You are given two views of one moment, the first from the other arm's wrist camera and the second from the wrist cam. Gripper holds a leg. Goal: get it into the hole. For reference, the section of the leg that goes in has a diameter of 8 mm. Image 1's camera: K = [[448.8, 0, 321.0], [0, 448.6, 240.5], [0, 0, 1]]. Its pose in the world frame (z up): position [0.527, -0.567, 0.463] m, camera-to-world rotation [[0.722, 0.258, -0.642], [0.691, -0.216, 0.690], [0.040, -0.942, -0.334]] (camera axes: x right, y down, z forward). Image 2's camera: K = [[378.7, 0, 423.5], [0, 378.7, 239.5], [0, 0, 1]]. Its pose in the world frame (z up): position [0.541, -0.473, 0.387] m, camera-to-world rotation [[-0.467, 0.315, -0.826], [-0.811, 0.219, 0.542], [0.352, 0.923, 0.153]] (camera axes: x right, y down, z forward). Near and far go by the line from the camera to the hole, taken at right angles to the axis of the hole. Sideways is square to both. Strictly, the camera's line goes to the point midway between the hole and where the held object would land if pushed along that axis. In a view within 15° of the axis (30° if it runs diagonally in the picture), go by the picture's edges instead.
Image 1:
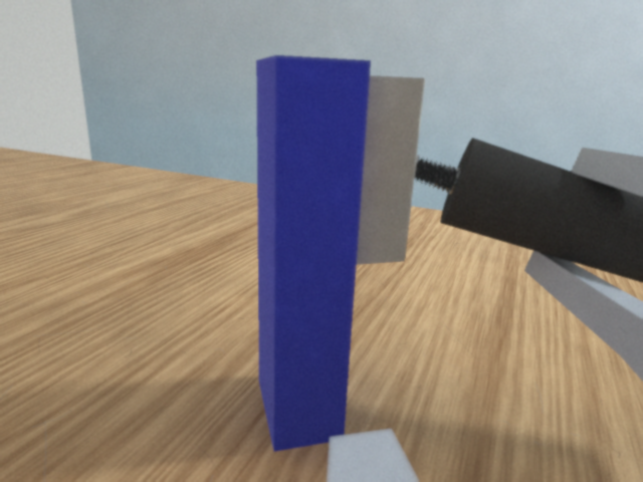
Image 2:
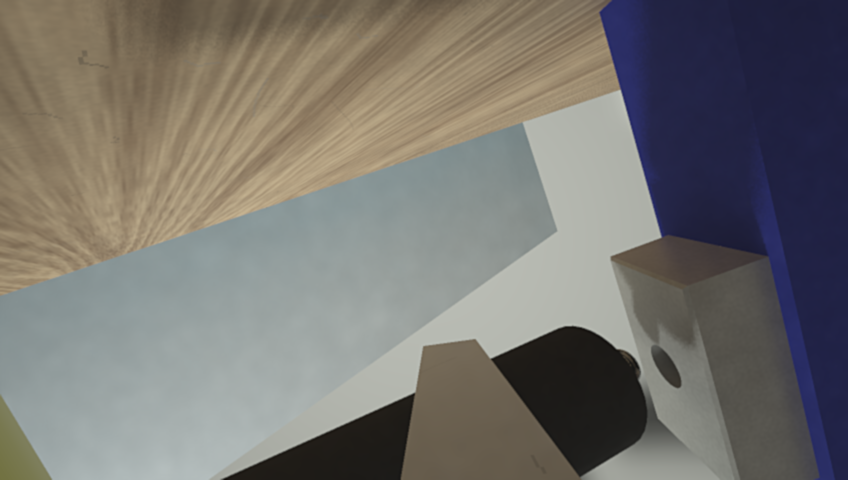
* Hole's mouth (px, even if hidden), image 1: [393, 164]
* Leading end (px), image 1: [413, 167]
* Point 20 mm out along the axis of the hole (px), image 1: [458, 163]
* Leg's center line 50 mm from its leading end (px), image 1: [593, 224]
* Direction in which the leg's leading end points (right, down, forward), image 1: [-0.93, -0.33, 0.14]
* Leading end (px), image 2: [624, 365]
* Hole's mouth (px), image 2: [665, 366]
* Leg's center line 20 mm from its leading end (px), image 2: [561, 398]
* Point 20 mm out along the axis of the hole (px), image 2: [577, 397]
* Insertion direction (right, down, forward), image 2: [0.94, -0.35, -0.03]
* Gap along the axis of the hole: 0.0073 m
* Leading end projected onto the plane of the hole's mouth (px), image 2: [655, 354]
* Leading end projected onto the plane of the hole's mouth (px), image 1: [389, 167]
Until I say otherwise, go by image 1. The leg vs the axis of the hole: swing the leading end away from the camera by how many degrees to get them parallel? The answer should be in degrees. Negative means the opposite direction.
-26
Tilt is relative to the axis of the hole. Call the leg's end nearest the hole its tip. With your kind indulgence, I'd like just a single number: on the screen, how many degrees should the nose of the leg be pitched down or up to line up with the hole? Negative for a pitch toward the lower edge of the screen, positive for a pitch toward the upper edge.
-18°
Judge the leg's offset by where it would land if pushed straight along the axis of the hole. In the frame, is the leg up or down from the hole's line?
It's down from the line in the frame.
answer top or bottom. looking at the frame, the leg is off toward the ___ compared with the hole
bottom
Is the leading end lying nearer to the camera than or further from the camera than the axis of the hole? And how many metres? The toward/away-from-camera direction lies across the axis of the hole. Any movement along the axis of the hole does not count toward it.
Further, 0.0029 m
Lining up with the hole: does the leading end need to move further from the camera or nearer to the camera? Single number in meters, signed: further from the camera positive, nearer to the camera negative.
-0.0029
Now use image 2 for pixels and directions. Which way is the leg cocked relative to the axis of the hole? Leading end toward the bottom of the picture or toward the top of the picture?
Up
